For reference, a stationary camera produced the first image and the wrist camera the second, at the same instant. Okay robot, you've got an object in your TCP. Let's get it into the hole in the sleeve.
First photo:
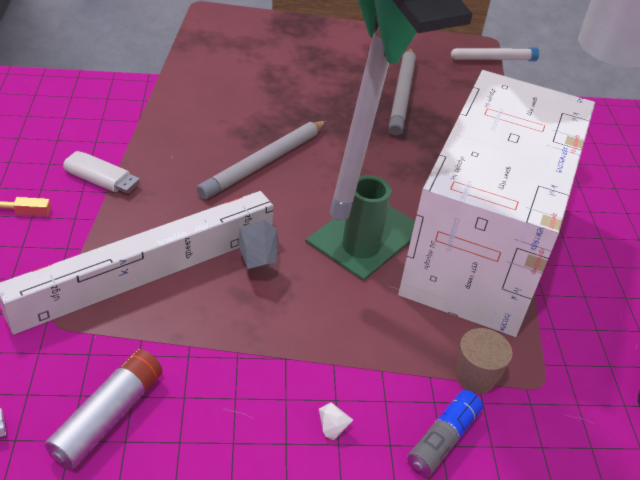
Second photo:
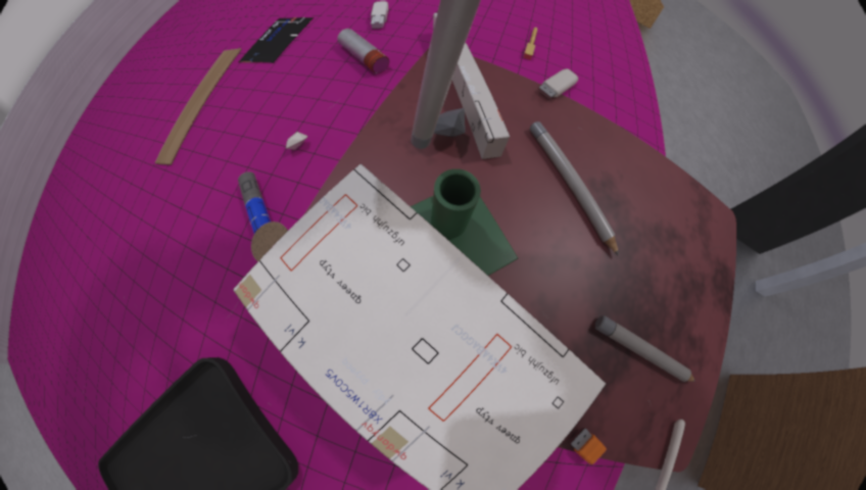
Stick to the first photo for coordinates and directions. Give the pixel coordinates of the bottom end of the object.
(338, 215)

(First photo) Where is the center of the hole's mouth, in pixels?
(370, 188)

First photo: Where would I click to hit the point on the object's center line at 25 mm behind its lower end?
(348, 177)

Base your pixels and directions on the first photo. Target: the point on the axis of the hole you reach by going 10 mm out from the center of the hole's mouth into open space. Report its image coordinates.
(373, 175)

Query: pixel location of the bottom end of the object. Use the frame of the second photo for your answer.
(420, 140)

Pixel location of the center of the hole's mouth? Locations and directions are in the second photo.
(457, 188)

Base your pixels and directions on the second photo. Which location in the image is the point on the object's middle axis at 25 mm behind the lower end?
(426, 117)

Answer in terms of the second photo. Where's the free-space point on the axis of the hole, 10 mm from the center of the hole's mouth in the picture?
(460, 179)

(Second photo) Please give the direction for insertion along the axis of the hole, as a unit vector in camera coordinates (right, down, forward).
[-0.04, 0.28, 0.96]

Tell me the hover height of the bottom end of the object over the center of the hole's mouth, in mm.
2.2

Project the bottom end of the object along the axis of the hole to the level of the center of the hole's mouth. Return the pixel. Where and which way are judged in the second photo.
(420, 143)

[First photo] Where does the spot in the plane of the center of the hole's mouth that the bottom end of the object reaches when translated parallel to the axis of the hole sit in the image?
(338, 218)

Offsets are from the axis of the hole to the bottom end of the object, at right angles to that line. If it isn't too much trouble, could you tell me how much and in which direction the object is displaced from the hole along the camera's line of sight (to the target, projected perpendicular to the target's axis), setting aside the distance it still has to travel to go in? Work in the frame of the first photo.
30.3 mm toward the camera

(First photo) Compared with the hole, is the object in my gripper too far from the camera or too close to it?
It's too close to the camera.

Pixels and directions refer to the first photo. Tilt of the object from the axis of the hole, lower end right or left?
Left

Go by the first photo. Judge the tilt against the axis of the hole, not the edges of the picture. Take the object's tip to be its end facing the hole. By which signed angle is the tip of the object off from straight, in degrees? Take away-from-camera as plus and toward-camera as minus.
-10°

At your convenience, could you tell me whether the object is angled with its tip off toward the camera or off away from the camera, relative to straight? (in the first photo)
Toward

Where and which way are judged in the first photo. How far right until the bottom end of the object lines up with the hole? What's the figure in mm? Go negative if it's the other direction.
15.5

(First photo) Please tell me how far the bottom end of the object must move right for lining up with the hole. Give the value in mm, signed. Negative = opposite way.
15.5

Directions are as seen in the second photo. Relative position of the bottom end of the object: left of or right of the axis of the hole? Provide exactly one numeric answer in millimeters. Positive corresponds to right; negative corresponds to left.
-22.2

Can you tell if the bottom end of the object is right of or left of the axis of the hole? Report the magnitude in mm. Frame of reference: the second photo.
22.2 mm left
